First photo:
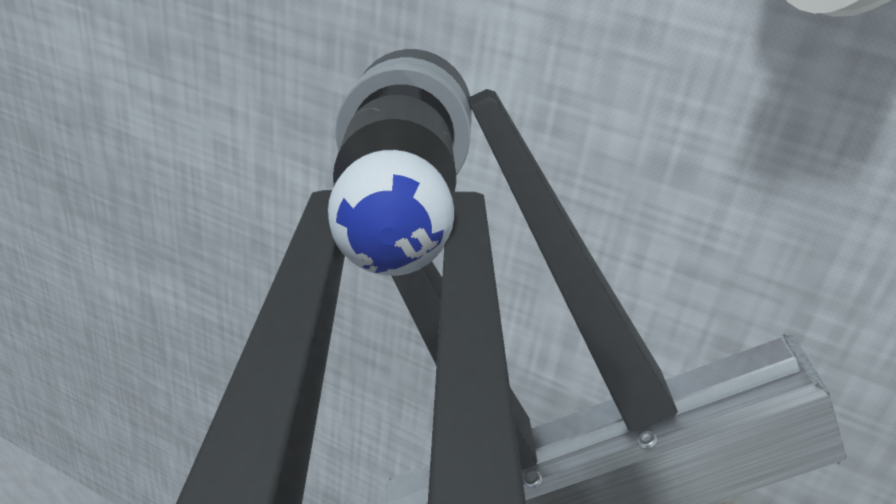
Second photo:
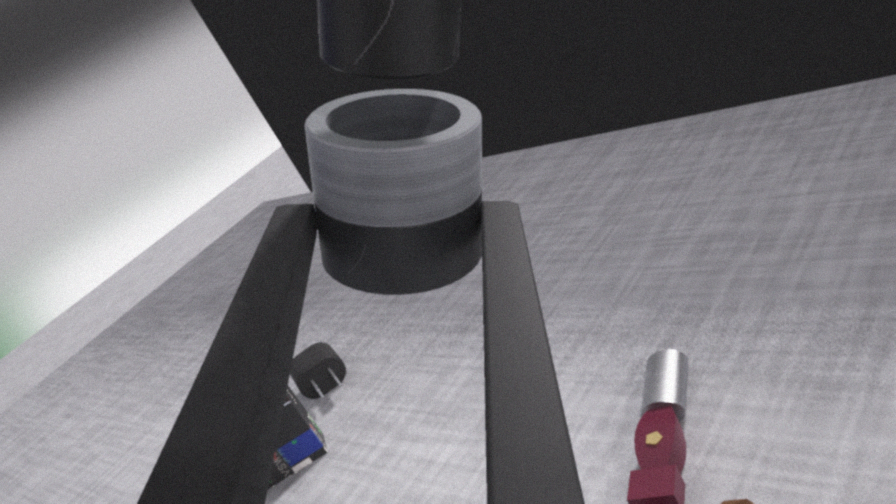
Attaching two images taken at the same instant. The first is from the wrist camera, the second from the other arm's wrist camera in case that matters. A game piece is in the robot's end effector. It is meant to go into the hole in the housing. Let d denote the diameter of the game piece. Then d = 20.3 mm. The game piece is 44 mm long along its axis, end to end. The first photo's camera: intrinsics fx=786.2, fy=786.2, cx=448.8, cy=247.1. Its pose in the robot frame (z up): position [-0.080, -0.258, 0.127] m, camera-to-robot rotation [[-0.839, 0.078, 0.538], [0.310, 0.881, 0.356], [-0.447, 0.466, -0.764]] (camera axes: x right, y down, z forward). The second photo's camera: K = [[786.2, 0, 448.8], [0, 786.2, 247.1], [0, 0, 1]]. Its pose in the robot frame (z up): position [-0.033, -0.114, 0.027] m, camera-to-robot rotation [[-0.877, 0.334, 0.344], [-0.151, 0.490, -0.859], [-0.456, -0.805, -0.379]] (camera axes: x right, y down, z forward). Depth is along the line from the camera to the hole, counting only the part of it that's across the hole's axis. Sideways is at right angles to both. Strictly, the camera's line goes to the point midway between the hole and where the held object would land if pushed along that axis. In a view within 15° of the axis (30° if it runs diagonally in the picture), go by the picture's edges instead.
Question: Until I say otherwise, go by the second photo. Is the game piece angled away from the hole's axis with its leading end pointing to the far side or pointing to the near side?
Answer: Far side

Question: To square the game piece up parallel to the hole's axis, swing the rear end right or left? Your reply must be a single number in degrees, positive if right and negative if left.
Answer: -3

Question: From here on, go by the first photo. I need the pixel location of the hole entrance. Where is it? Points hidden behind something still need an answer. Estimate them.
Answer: [402, 136]

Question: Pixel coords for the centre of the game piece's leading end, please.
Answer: [398, 148]

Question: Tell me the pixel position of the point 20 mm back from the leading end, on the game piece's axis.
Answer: [394, 180]

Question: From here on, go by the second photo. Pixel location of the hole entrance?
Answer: [393, 115]

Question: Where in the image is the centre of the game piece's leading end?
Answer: [389, 57]

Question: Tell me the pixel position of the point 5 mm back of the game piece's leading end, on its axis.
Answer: [389, 22]

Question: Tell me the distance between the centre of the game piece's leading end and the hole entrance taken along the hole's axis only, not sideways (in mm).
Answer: 9.1

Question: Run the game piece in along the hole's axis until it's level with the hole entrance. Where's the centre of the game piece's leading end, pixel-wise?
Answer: [393, 115]

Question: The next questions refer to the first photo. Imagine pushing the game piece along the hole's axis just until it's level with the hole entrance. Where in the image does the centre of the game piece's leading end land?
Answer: [402, 135]
